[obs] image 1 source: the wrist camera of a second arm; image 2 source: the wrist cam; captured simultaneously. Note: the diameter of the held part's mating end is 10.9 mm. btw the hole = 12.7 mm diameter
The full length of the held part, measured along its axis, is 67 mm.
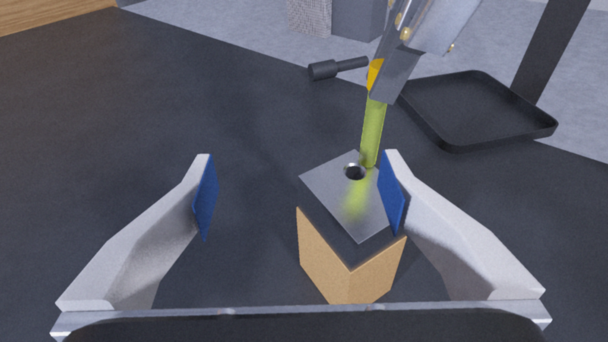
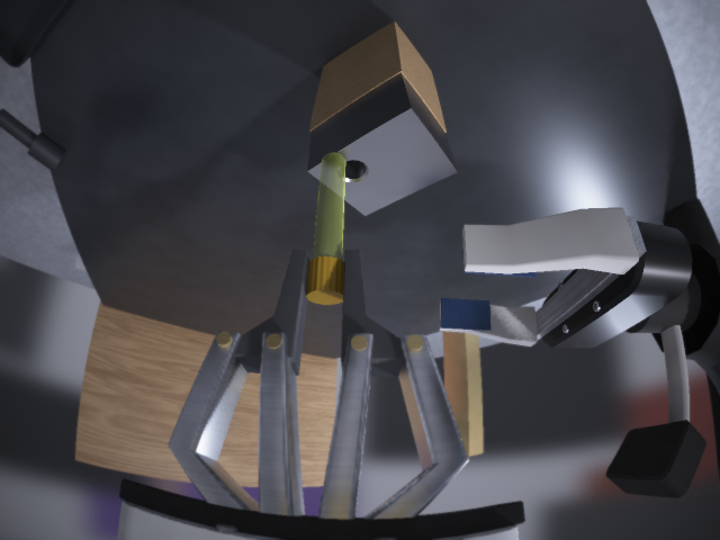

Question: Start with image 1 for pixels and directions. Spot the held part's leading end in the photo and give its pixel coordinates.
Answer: [366, 162]

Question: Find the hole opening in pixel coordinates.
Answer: [354, 171]

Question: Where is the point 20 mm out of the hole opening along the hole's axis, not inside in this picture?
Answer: [359, 148]

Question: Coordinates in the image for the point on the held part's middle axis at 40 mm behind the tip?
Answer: [375, 109]

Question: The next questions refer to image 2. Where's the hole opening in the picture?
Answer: [352, 171]

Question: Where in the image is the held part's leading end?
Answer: [333, 160]

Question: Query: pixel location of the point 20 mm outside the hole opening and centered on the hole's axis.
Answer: [353, 203]

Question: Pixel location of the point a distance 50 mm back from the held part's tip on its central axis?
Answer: [327, 256]

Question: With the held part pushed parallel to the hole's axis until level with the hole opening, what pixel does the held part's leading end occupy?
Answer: [333, 159]

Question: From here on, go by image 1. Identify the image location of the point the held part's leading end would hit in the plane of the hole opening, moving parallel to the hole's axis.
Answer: [366, 162]

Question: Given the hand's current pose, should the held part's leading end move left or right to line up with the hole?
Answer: left

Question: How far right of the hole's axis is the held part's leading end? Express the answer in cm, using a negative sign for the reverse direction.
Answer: 0.61

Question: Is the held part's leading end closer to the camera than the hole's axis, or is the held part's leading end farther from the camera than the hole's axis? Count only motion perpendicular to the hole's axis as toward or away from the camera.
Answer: farther

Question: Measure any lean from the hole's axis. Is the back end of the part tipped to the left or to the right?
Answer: left

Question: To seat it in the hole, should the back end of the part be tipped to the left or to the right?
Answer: right

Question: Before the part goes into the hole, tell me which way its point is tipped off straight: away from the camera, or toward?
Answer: Toward

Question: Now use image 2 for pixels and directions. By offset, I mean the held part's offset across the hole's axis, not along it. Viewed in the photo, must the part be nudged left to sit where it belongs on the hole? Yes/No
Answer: No

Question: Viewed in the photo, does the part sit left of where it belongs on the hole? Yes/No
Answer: Yes

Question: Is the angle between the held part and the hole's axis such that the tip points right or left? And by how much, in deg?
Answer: right, 2°

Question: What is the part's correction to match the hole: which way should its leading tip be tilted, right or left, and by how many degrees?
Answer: Left, 2 degrees
